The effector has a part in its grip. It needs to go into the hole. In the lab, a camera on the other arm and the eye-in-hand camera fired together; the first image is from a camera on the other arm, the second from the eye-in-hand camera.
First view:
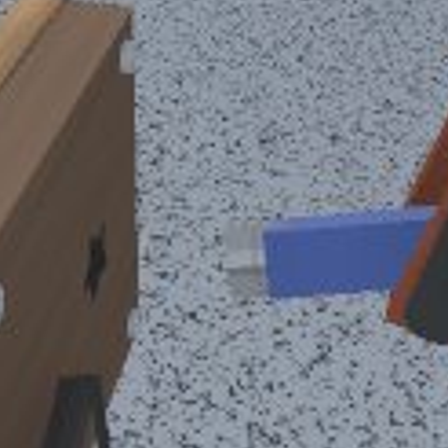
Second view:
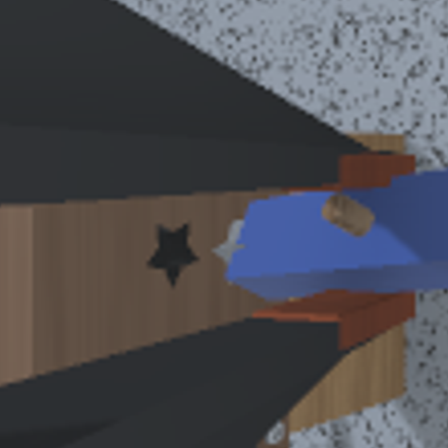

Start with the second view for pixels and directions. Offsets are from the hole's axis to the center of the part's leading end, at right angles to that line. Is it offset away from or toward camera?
Toward
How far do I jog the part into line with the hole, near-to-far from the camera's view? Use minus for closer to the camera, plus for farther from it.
+3 mm
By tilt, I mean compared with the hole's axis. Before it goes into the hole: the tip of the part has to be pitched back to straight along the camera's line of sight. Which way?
Toward the lens
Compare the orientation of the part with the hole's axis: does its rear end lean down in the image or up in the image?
Up
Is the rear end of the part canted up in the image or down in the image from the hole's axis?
Up
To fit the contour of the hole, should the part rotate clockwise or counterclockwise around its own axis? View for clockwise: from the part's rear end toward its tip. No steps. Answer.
Counterclockwise
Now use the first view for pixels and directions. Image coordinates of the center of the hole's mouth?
[96, 263]
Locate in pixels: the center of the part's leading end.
[228, 261]
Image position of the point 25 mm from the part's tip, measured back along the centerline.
[398, 247]
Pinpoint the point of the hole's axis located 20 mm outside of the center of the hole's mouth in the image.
[227, 281]
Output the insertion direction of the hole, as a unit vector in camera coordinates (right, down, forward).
[-0.99, -0.13, 0.09]
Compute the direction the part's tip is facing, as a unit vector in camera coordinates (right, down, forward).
[-0.99, 0.09, 0.08]
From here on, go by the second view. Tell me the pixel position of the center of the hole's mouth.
[173, 252]
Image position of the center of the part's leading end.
[238, 252]
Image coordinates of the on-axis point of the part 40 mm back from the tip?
[395, 235]
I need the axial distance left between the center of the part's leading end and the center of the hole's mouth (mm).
20 mm
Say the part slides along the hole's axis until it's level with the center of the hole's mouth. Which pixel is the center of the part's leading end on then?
[161, 247]
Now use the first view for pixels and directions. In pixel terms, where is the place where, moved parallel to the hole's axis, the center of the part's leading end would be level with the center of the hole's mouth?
[97, 243]
